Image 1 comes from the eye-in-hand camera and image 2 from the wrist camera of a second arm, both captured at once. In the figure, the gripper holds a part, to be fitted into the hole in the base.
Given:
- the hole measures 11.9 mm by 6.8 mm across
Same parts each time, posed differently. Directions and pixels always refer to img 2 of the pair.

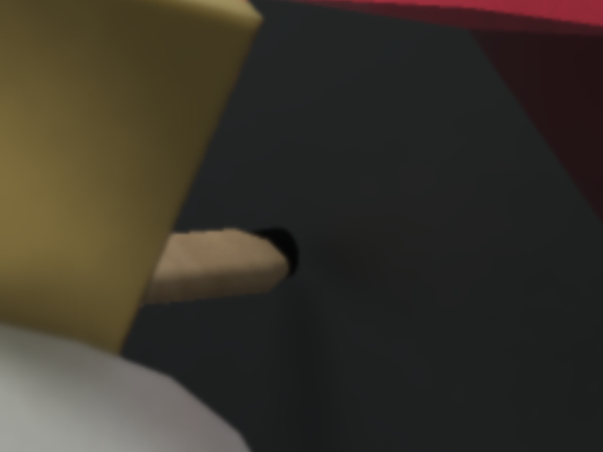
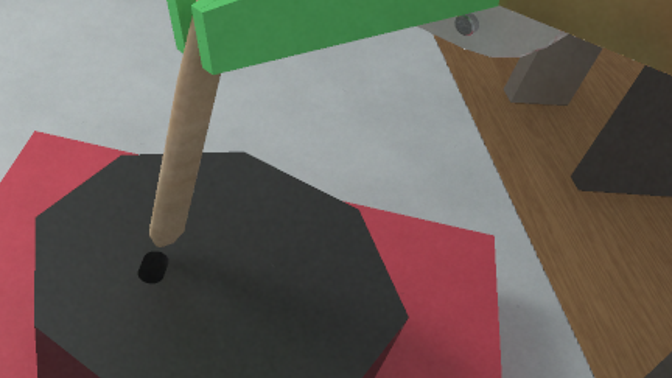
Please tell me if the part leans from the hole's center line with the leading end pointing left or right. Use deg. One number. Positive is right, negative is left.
-3

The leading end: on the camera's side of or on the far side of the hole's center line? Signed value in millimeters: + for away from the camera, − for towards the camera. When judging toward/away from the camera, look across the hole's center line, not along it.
6
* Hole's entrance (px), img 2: (153, 267)
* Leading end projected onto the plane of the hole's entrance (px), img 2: (162, 252)

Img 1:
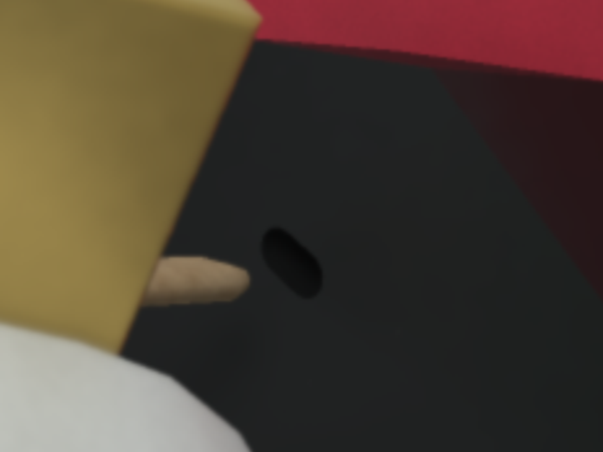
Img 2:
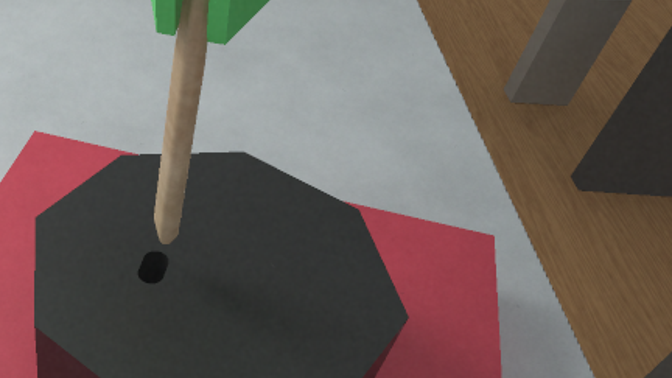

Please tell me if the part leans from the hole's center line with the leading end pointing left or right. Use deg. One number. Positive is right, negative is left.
0

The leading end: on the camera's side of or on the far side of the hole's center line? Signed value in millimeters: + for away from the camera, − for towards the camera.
1
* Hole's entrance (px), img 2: (153, 267)
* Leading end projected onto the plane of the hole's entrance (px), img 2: (160, 266)

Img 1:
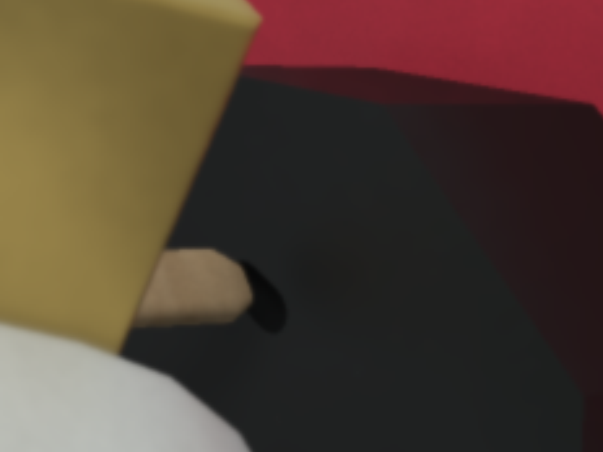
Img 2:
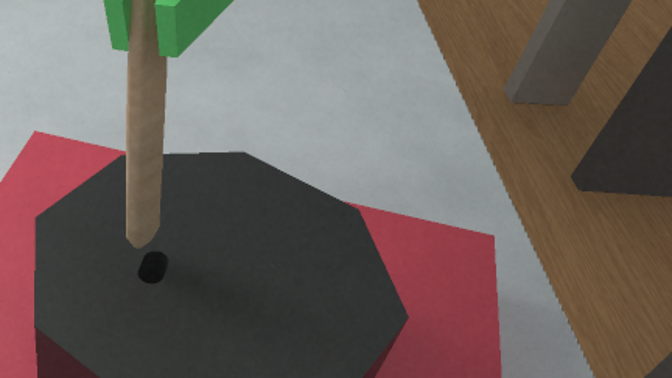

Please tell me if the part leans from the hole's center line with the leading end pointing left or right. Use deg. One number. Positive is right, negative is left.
3

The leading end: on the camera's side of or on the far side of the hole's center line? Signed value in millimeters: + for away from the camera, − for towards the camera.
3
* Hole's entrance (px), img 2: (153, 267)
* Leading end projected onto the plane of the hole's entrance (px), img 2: (140, 258)
